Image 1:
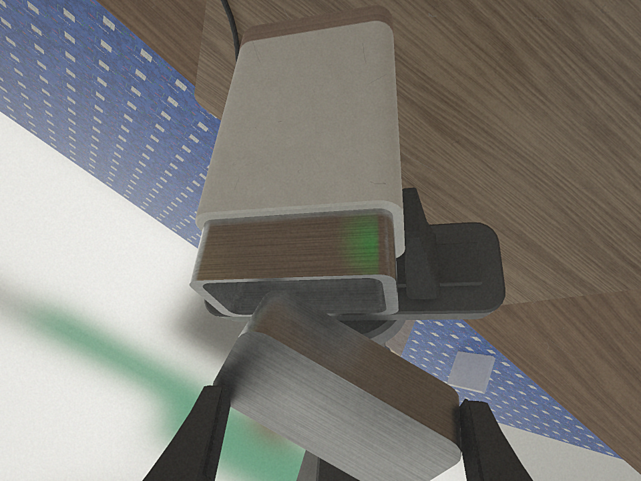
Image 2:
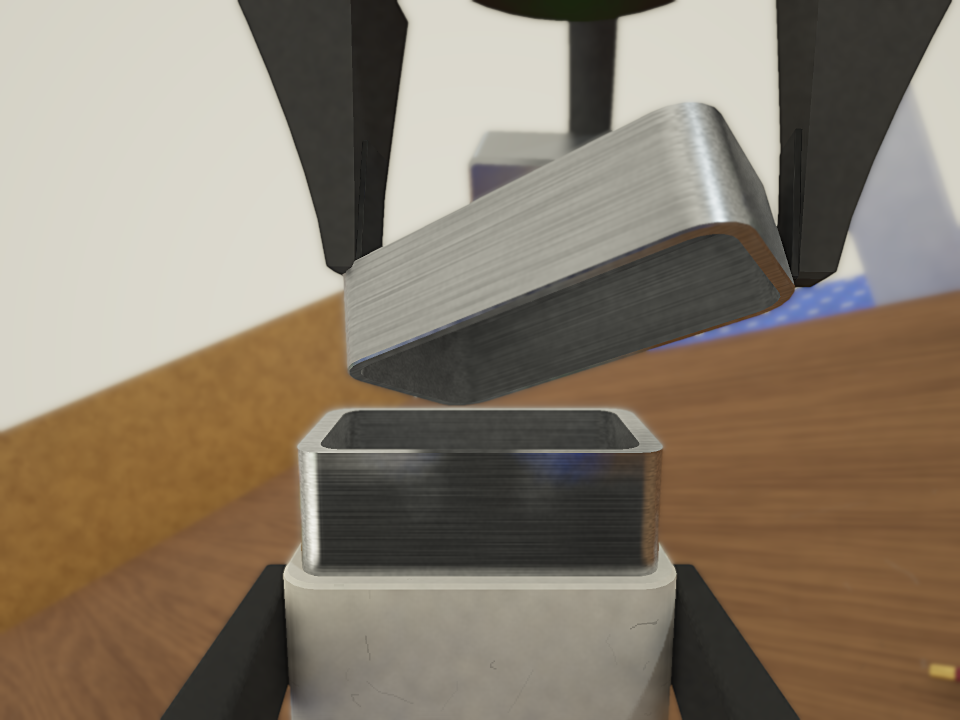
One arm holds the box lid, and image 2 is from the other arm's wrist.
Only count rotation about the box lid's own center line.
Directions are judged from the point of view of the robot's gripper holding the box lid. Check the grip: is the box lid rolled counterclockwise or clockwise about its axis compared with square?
clockwise

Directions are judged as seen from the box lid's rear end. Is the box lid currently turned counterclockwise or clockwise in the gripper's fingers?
clockwise
